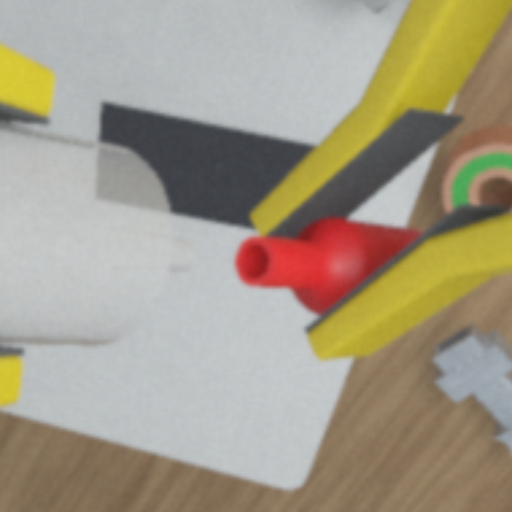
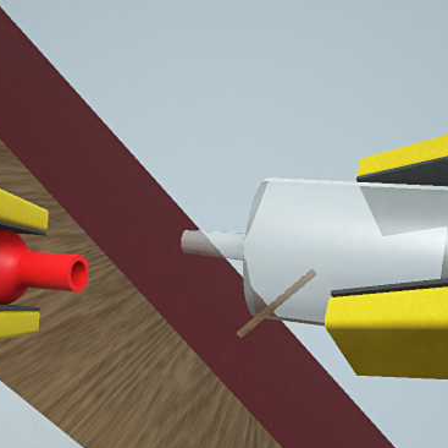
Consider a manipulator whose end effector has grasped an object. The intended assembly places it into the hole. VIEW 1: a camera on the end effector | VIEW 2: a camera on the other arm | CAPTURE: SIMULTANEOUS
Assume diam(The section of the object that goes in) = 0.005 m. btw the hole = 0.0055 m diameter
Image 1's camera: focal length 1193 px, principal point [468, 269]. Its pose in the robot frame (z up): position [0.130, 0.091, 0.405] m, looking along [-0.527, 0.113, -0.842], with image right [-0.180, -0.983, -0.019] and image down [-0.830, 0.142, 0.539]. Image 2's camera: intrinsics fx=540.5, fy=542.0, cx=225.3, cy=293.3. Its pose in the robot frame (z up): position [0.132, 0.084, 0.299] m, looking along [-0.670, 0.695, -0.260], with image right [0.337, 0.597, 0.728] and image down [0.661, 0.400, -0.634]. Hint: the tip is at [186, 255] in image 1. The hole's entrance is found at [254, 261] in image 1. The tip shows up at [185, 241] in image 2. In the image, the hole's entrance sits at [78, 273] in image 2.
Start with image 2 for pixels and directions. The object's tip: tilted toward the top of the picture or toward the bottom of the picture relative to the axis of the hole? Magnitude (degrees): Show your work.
Tip at [185, 241]
30 mm back along its center line: [352, 256]
If it were straight, that would be at [352, 249]
The difference has a component of 6.5 px toward the bottom of the picture
At about 6.09 px/mm, that's 6.5 / 6.09 = 1.1 mm
Its back end leans asin(1.1 / 30) = 2° that way, so its tip points toward the top of the picture
So: 2° up

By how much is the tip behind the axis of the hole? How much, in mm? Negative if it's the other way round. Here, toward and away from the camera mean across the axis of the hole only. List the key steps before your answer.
Image 2: tip at [185, 241], hole at [78, 273]
Image 1: tip at [186, 255], hole at [254, 261]
Let g be the gap along the axis, d the offset away from image 2's camera, and s the offset downward in image 2
s ≈ -7.8 mm
In image 2 it looks 18.4 mm out along the axis: 0.83 g + 0.56 d + 0.02 s = 18.4
In image 1 it looks 0.0 mm across the axis (down is positive): 0.63 d - 0.78 s = 0.0
Solving: g = 28.9 mm, d = -9.7 mm
So: -9.7

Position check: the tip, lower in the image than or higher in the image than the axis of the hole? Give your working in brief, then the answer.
Tip at [185, 241], hole at [78, 273]
Gap along the axis ≈ 29.0 mm
Pushed straight in, it lands at [52, 234]
Its miss has a component of 37.3 px toward the top of the picture
Scale that way ≈ 4.81 px/mm
Offset = 37.3 / 4.81 = 7.8 mm
So: higher
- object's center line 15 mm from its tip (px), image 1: [98, 245]
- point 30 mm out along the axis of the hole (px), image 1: [111, 250]
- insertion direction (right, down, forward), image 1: [0.49, 0.04, 0.87]
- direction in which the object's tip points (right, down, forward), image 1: [0.50, 0.07, 0.86]
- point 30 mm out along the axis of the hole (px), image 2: [207, 283]
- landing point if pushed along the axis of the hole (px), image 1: [319, 266]

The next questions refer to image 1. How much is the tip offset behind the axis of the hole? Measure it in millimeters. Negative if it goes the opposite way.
-12.4
